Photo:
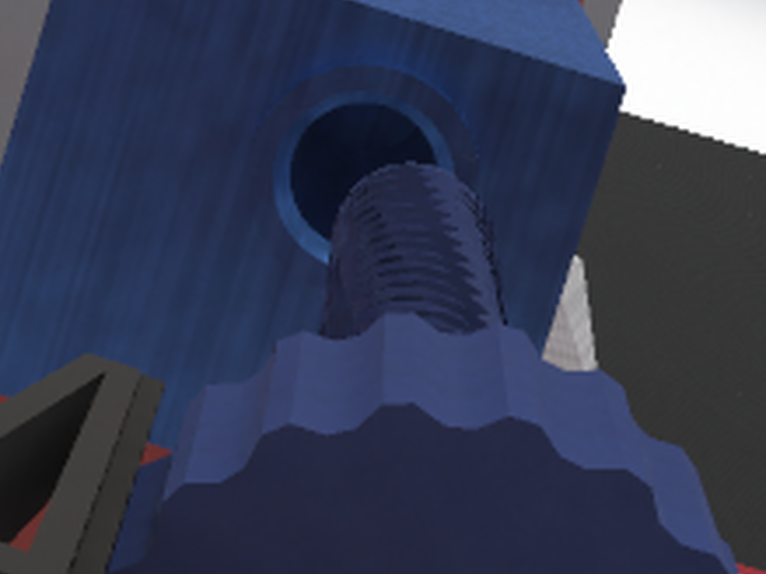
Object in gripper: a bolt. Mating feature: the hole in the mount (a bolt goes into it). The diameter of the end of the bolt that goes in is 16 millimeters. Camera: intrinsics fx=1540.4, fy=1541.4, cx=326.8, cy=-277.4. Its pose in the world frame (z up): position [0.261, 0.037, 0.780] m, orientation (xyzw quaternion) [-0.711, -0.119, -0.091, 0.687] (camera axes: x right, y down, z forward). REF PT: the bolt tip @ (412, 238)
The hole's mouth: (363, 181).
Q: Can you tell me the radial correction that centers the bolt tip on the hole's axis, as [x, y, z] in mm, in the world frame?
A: [-4.2, 0.0, -4.1]

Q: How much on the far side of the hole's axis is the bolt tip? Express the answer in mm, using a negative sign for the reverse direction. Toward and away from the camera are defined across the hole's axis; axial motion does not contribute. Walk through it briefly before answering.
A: Tip at (412, 238), hole at (363, 181)
Gap along the axis ≈ 25.1 mm
Pushed straight in, it lands at (410, 158)
Its miss has a component of 24.1 px closer to the camera
Scale that way ≈ 8.75 px/mm
Offset = 24.1 / 8.75 = 2.8 mm
Answer: -2.8

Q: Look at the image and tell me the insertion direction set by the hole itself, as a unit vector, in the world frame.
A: [0.00, 1.00, 0.00]

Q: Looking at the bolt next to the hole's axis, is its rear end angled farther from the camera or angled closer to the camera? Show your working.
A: Tip at (412, 238)
50 mm back along its center line: (417, 552)
If it were straight, that would be at (422, 518)
The difference has a component of 34.6 px farther from the camera
At about 15.25 px/mm, that's 34.6 / 15.25 = 2.3 mm
Its rear end leans asin(2.3 / 50) = 3° that way, so its tip points closer to the camera
Answer: farther

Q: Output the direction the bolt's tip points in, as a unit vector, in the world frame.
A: [-0.01, 1.00, 0.05]

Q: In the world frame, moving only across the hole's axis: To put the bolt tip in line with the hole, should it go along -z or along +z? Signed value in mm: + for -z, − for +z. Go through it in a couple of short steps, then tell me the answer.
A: Move right ≈ -5.2 mm, along [0.96, 0.00, 0.28]
Move farther from the camera ≈ 2.8 mm, along [0.28, 0.00, -0.96]
z: -5.2 × 0.28 + 2.8 × -0.96 = -4.1 mm
Answer: 4.1
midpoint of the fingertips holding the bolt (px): (431, 535)
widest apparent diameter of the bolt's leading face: 150 px
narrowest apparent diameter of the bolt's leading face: 144 px
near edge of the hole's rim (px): (364, 106)
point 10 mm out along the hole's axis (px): (361, 212)
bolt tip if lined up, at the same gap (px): (358, 265)
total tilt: 3°
